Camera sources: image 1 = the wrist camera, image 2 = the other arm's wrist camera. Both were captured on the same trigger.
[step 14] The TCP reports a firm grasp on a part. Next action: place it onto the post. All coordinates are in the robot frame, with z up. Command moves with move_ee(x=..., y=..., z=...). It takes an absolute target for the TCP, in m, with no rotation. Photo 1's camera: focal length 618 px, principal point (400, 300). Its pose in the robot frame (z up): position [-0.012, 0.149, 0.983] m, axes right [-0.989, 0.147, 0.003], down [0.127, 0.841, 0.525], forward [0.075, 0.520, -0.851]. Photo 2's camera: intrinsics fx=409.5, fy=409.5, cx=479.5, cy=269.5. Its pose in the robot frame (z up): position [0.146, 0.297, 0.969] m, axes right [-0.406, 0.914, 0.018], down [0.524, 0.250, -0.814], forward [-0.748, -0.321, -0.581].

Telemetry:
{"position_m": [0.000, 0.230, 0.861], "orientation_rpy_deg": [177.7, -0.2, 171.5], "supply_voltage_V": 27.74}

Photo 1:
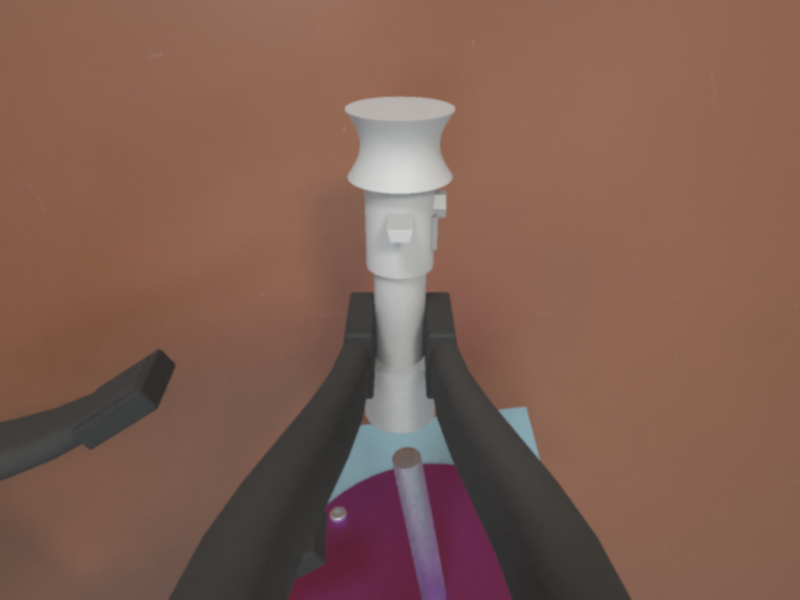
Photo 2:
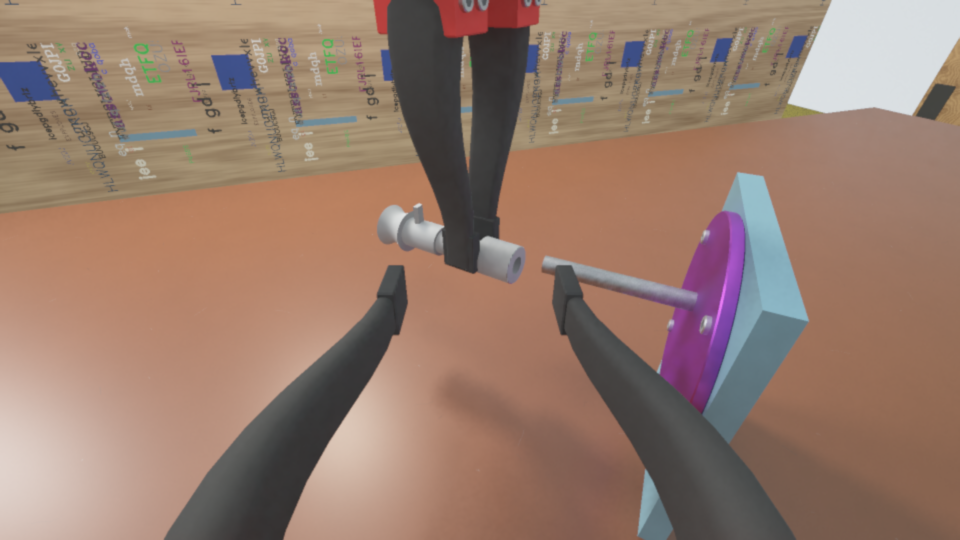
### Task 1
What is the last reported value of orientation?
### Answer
[177.7, -0.2, 171.5]
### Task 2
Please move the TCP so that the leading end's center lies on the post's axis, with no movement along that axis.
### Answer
move_ee(x=0.000, y=0.230, z=0.865)
